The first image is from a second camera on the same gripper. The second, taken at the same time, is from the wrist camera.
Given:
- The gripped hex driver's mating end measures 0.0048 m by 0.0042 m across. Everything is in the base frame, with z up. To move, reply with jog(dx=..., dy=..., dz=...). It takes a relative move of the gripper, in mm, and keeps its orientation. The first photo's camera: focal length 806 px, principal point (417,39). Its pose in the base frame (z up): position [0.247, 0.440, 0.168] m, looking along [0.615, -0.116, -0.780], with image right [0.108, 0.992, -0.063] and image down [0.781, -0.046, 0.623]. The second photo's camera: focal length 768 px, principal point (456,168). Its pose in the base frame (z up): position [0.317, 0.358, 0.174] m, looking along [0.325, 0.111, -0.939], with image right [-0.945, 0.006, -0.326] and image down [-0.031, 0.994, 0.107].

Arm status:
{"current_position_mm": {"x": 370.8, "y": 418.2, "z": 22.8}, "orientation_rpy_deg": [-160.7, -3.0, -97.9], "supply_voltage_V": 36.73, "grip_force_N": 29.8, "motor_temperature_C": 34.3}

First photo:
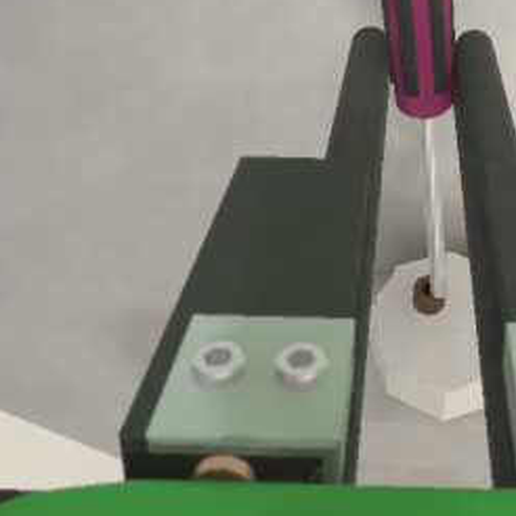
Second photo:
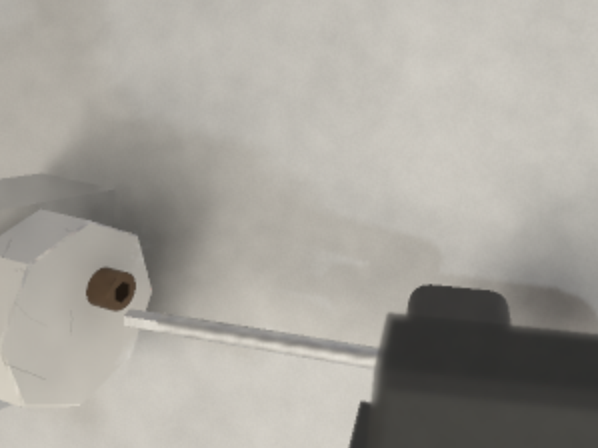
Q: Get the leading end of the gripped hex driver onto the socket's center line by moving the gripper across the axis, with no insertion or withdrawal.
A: jog(dx=-0.4, dy=-2.9, dz=-6.6)

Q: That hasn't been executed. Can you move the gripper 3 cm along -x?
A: jog(dx=-30.0, dy=0.0, dz=0.0)
